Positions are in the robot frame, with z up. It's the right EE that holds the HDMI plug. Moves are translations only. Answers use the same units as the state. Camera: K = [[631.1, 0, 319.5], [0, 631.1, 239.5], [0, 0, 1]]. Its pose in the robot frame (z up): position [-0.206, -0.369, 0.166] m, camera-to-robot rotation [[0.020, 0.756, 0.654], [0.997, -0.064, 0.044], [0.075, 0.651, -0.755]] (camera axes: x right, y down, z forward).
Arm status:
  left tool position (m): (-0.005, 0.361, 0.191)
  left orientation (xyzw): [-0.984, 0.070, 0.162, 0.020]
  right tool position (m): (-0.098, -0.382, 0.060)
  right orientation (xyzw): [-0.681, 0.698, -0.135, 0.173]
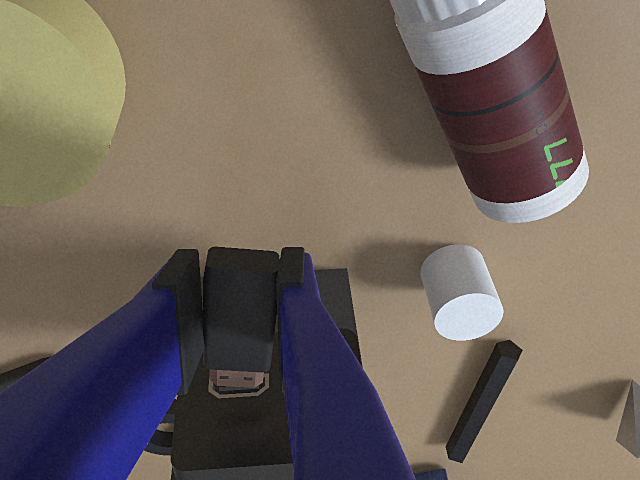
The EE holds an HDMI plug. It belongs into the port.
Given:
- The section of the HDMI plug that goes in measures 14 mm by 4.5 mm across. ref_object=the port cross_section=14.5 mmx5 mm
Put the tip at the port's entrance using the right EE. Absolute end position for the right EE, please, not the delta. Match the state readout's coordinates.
(-0.089, -0.382, 0.055)
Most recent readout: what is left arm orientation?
[-0.984, 0.070, 0.162, 0.020]
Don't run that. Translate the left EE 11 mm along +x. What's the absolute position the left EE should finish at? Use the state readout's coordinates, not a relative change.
(0.006, 0.361, 0.191)
